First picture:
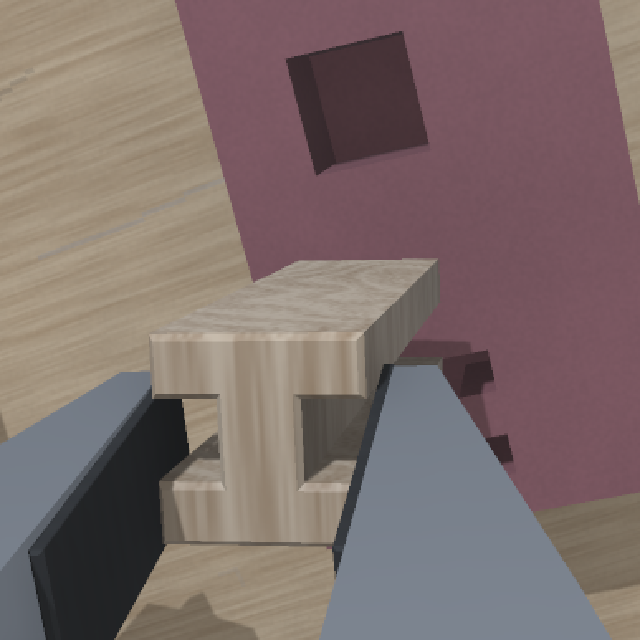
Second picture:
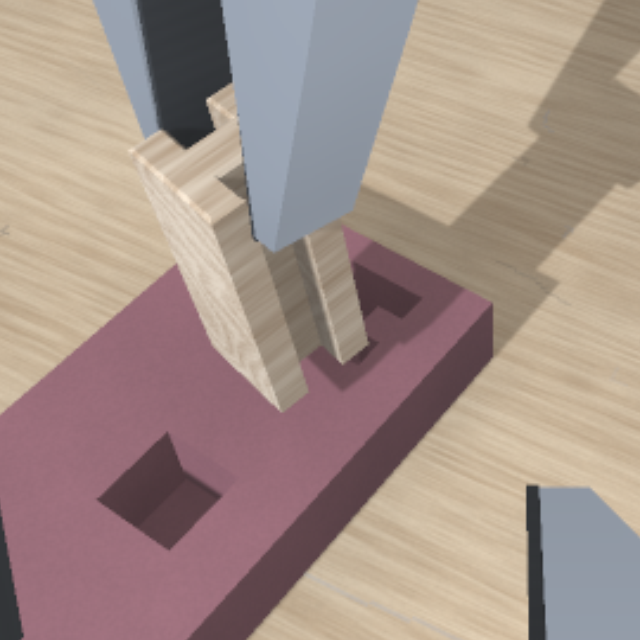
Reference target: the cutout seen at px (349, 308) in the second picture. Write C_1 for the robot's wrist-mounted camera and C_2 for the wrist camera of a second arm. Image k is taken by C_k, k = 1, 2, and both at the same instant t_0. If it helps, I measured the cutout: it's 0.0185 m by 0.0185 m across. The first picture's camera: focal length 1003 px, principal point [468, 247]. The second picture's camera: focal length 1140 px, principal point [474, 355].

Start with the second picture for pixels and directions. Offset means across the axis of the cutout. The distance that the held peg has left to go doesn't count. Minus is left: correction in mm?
11 mm

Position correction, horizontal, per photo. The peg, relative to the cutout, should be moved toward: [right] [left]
Right

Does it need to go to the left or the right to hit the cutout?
right

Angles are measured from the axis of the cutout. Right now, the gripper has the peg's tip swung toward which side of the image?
Right

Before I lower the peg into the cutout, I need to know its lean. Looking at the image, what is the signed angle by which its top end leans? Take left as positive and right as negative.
3°

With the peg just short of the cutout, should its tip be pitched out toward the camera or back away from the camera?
Out toward the camera

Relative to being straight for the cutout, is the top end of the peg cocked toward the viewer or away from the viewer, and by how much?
Toward the viewer, 5°

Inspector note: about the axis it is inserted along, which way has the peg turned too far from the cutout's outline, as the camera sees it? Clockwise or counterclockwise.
clockwise

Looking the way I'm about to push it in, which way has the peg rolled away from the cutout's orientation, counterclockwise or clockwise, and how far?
Clockwise, 11°.

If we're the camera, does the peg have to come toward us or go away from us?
away from us
